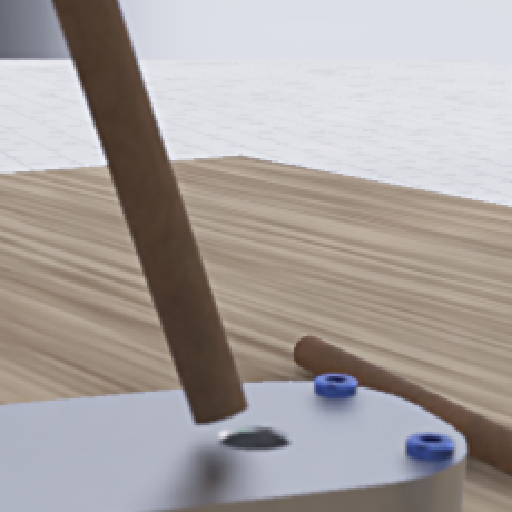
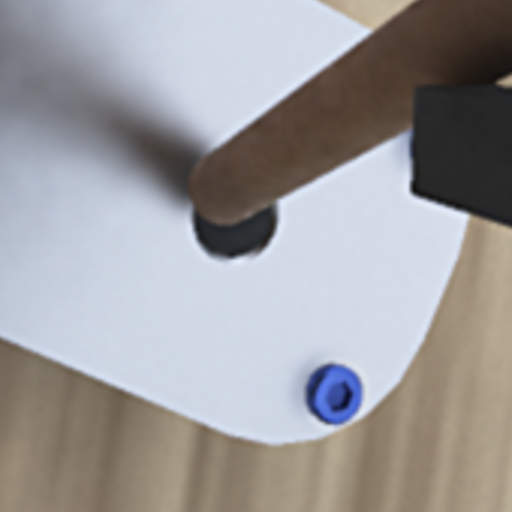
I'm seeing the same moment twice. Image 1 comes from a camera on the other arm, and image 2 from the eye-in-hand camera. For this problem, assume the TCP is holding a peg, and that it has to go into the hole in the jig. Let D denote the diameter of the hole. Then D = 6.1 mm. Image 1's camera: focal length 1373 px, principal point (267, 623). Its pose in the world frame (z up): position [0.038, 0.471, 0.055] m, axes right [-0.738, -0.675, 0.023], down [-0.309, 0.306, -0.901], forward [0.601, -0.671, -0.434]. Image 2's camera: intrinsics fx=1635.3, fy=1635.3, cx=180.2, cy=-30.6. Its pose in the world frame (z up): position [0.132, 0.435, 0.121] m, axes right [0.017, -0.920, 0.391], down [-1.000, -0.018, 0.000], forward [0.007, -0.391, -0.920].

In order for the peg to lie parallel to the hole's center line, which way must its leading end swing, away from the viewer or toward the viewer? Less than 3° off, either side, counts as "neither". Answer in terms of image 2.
toward
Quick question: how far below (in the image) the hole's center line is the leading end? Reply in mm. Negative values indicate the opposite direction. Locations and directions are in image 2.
-1.6
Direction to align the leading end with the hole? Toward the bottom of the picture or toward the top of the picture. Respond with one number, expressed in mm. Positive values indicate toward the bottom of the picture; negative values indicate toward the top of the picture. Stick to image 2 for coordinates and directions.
1.6
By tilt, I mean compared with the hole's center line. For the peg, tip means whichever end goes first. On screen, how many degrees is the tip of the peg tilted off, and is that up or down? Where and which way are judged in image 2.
12°, down
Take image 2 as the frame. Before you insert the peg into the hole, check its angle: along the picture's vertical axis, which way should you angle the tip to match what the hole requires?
Up
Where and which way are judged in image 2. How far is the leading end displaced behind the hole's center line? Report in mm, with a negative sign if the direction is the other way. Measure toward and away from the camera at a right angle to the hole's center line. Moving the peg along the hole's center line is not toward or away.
-2.5
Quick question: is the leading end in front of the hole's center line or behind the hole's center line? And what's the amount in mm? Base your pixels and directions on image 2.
in front, 2.5 mm
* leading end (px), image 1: (221, 414)
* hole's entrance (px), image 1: (255, 438)
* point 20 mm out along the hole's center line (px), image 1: (260, 199)
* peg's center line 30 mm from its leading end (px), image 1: (103, 54)
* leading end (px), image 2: (223, 188)
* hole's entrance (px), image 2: (235, 215)
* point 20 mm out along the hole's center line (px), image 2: (379, 263)
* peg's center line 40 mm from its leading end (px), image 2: (435, 53)
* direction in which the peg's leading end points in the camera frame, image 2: [-0.22, 0.28, 0.94]
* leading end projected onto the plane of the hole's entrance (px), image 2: (211, 184)
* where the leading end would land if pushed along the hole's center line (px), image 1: (221, 437)
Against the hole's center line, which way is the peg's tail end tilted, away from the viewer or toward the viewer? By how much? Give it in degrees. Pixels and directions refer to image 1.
away, 4°
